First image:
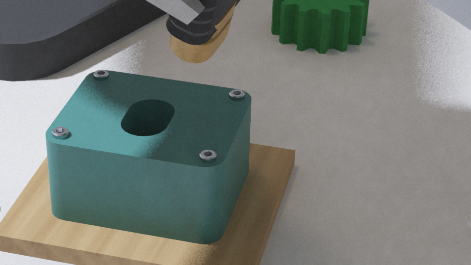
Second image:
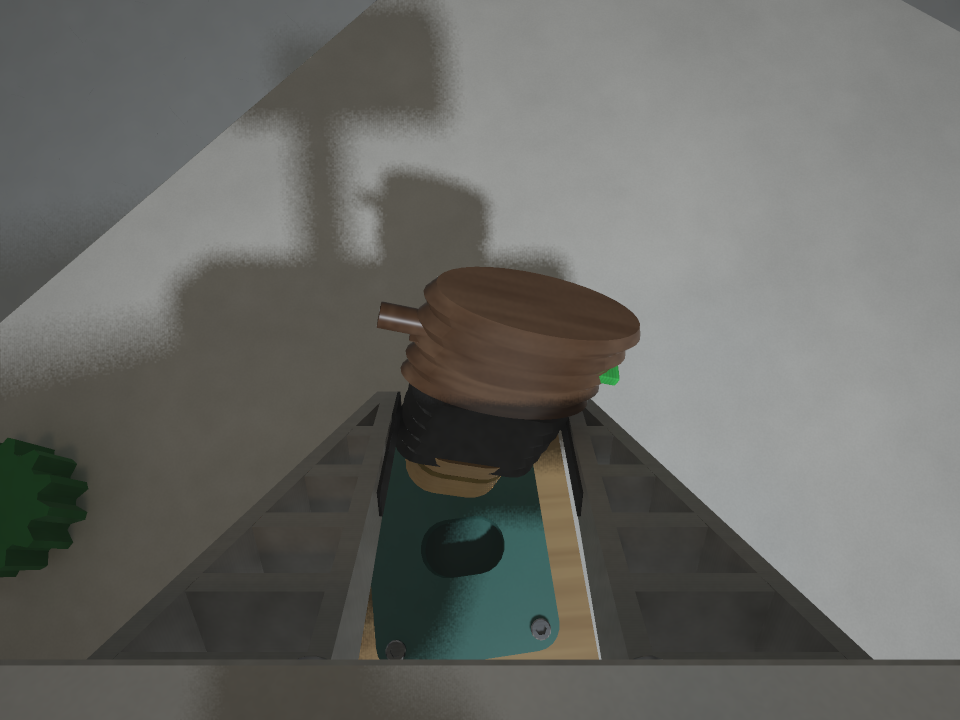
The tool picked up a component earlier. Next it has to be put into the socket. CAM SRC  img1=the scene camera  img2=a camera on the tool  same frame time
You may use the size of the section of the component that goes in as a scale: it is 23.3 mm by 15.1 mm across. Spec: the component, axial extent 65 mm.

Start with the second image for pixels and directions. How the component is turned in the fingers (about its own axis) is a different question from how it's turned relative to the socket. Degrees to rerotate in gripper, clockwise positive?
-2°
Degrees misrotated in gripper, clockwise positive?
+2°
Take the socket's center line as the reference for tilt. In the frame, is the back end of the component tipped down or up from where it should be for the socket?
up
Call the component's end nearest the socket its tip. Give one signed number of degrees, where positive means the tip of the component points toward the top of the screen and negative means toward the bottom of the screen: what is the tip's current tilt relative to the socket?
-16
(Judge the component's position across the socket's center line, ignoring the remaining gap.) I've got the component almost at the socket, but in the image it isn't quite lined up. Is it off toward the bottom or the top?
top
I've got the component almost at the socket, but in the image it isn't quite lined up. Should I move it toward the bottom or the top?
bottom
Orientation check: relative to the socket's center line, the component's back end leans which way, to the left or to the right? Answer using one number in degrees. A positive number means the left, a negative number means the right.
-16
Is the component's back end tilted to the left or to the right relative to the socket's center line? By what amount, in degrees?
right, 16°
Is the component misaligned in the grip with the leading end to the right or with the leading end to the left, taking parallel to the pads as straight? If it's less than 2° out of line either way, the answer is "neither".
left
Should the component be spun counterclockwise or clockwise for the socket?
Counterclockwise
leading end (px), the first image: [198, 38]
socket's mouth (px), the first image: [148, 117]
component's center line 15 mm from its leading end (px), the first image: [205, 7]
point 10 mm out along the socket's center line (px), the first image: [147, 92]
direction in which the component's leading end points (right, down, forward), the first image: [-0.18, 0.58, 0.79]
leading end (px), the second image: [451, 467]
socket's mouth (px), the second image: [462, 546]
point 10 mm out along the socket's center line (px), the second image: [461, 545]
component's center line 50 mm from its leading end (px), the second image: [513, 355]
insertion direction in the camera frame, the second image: [0.01, 0.31, 0.95]
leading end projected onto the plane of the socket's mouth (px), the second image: [457, 484]
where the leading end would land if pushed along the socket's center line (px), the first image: [197, 125]
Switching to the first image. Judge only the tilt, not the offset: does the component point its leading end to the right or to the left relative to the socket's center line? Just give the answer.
left
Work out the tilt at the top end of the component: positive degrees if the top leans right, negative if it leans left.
+8°
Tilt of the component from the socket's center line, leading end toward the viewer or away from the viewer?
away
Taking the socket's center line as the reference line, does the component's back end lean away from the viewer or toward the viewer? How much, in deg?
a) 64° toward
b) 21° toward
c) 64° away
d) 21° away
b
